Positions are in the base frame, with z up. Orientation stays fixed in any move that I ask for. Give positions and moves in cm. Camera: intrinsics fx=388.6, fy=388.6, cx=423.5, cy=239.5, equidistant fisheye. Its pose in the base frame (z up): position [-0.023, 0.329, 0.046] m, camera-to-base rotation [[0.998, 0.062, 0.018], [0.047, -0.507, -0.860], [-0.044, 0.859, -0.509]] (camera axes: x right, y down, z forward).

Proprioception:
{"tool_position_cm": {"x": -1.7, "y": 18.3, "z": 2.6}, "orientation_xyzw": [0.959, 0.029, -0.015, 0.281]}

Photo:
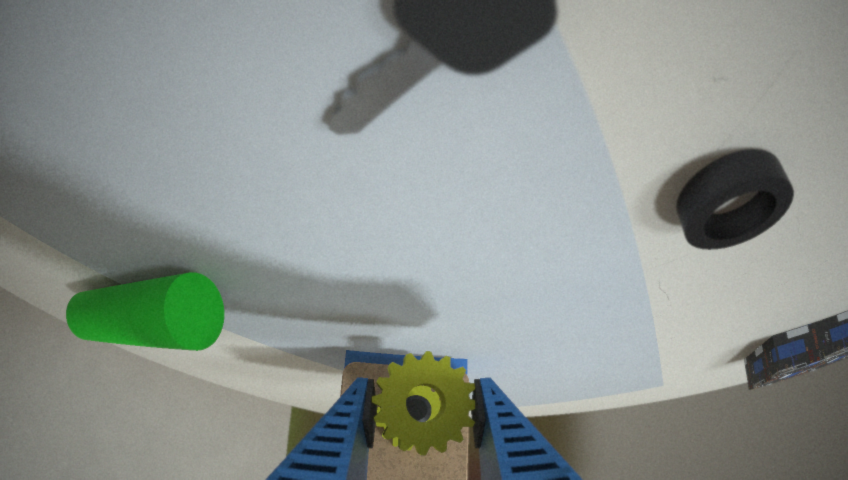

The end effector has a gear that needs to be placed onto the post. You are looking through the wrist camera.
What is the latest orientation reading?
[0.959, 0.029, -0.015, 0.281]

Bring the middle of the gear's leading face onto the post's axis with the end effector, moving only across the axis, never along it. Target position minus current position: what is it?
{"x": 0.0, "y": 0.0, "z": 0.0}

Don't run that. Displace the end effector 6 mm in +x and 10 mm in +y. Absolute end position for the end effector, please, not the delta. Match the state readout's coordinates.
{"x": -1.1, "y": 19.3, "z": 2.6}
